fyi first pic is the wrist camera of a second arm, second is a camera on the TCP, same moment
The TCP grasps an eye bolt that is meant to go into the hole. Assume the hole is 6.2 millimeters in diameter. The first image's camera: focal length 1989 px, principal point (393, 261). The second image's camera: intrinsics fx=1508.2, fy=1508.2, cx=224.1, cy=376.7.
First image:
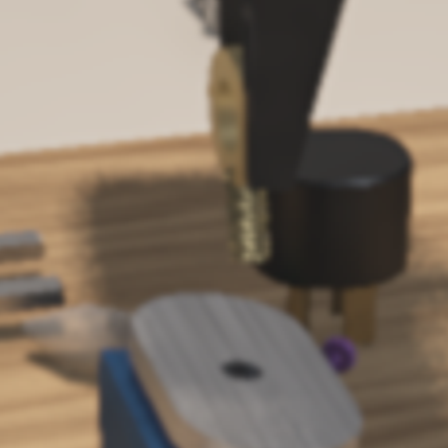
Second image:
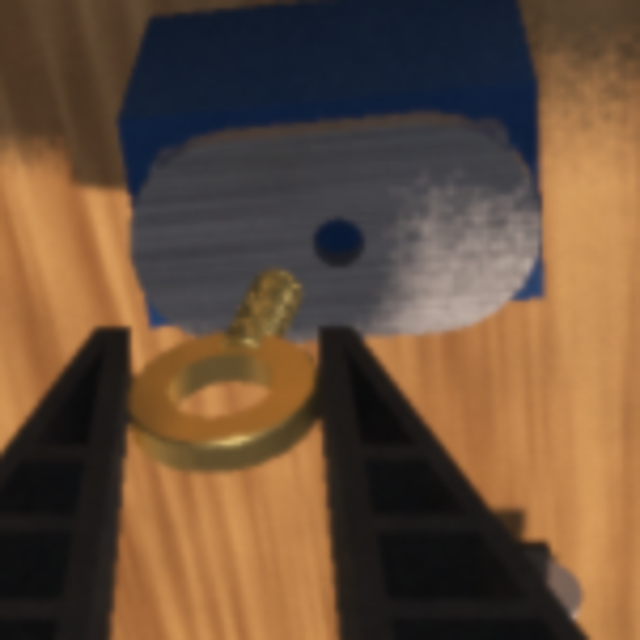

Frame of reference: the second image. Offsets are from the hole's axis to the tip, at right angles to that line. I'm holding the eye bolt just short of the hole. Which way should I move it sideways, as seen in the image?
Right.
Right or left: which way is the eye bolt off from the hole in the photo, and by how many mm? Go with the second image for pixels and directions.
Left, 6.5 mm
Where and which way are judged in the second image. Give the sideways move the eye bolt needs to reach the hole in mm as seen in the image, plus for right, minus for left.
+6.5 mm
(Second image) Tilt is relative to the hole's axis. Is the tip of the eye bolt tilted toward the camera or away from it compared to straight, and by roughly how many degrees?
Toward the camera, 11°
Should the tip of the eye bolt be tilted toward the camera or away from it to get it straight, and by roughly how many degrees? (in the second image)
Away from the camera, 11°
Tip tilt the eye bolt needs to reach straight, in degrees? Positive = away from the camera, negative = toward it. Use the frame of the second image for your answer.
+11°
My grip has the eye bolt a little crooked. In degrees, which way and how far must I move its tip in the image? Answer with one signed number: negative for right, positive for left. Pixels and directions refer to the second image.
11°
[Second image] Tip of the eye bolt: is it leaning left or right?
Right.
